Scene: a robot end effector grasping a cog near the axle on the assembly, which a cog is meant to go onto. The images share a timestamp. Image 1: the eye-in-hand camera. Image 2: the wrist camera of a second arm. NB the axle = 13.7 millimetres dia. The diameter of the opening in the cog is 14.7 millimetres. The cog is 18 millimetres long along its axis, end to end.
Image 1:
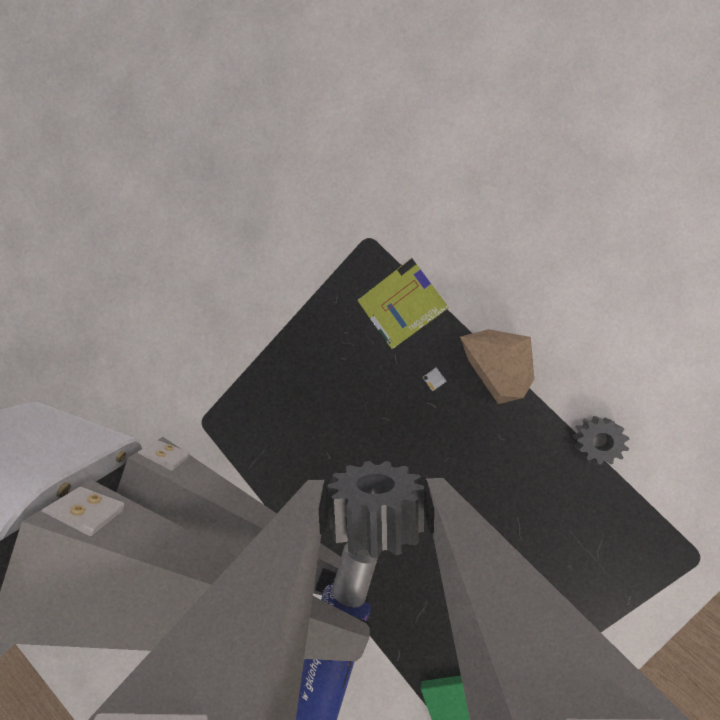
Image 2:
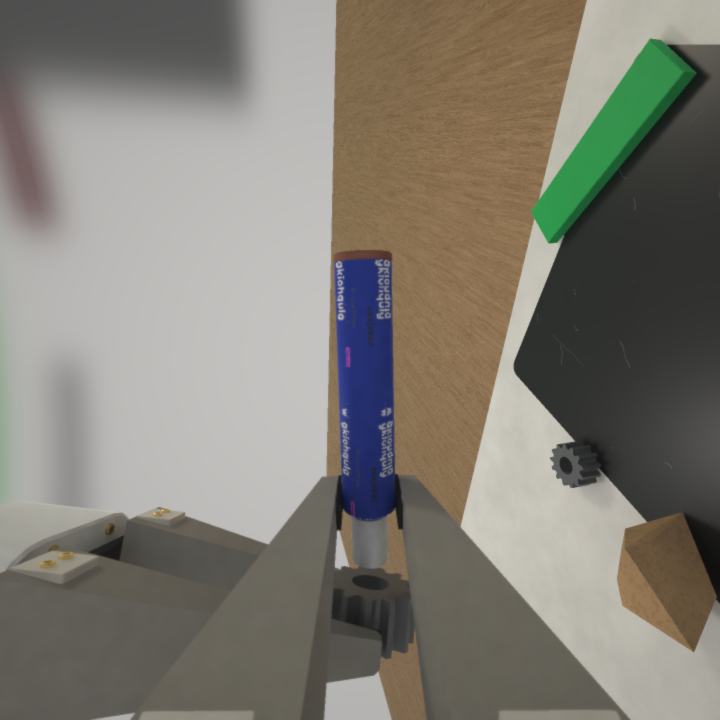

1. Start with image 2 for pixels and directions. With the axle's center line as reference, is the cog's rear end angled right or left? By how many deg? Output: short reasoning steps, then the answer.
Leading end at (370, 582)
10 mm back along its center line: (367, 609)
If it were straight, that would be at (371, 605)
The difference has a component of 3.2 px left
At about 2.55 px/mm, that's 3.2 / 2.55 = 1.3 mm
Its rear end leans asin(1.3 / 10) = 7° that way, so its leading end points right
=> Left, 7°
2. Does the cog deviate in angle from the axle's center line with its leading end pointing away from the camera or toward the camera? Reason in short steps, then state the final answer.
Leading end at (370, 582)
10 mm back along its center line: (367, 609)
If it were straight, that would be at (371, 605)
The difference has a component of 5.6 px toward the camera
At about 1.9 px/mm, that's 5.6 / 1.9 = 2.9 mm
Its rear end leans asin(2.9 / 10) = 17° that way, so its leading end points away from the camera
=> Away
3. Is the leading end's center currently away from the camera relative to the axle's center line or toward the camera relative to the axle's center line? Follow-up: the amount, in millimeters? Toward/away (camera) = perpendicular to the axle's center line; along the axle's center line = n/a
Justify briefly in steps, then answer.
Image 2: leading end at (370, 582), axle at (370, 561)
Image 1: leading end at (376, 525), axle at (362, 547)
Let g be the gap along the axis, d the offset away from image 2's camera, and s the offset to the right in image 2
s ≈ -0.2 mm
In image 2 it looks 7.1 mm out along the axis: 0.82 g - 0.57 d = 7.1
In image 1 it looks 2.8 mm across the axis (right is positive): 0.99 d - 0.16 s = 2.8
Solving: g = 10.6 mm, d = 2.8 mm
=> Away, 2.8 mm
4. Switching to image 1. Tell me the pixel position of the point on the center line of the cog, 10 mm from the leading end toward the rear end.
(376, 502)
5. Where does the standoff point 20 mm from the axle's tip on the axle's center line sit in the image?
(376, 500)
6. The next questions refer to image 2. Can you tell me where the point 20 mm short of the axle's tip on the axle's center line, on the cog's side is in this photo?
(371, 609)
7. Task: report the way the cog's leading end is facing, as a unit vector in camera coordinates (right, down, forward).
[0.10, -0.98, 0.16]
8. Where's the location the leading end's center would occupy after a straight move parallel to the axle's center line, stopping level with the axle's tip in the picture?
(369, 557)
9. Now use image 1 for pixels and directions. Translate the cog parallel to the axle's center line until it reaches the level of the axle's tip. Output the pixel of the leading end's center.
(369, 549)
